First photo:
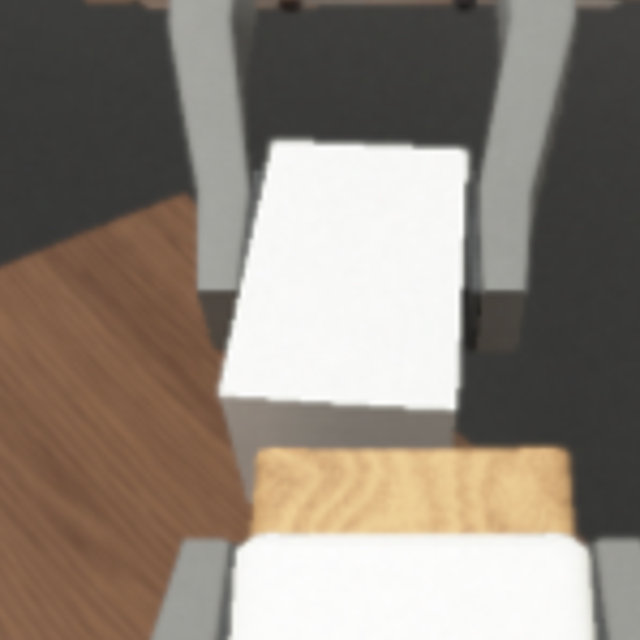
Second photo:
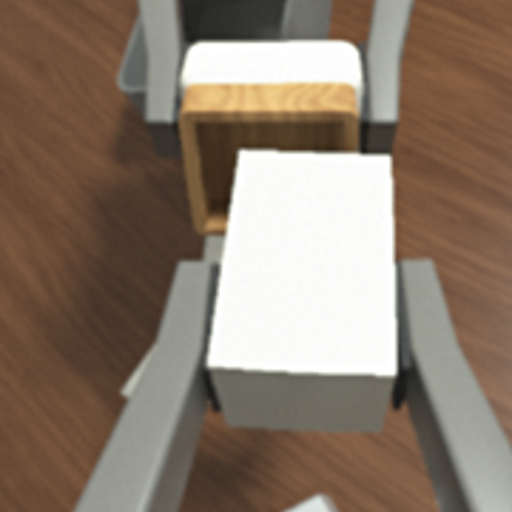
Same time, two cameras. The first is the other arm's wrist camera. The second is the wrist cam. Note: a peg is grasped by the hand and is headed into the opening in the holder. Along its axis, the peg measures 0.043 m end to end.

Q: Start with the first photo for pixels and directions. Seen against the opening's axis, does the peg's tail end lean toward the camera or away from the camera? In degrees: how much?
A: 8.1° away

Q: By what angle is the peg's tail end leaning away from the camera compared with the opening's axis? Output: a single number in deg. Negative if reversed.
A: 8.1

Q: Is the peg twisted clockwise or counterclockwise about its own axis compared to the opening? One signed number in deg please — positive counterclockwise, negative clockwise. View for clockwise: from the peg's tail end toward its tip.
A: 0.0

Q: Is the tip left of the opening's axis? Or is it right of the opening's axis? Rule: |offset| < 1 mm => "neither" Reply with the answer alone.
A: Left

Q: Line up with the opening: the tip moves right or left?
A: Right

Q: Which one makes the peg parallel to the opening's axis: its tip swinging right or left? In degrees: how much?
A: 3.8° right
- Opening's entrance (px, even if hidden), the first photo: (412, 502)
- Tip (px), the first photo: (342, 460)
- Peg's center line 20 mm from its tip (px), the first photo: (356, 335)
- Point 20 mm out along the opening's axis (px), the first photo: (412, 359)
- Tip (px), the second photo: (314, 199)
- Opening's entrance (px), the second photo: (270, 178)
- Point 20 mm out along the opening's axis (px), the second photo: (267, 251)
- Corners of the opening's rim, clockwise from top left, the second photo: (193, 122), (343, 122), (340, 227), (207, 226)
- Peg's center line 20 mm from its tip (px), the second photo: (309, 285)
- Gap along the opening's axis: 5.7 mm
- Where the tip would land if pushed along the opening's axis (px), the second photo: (314, 180)
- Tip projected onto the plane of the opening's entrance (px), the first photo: (340, 503)
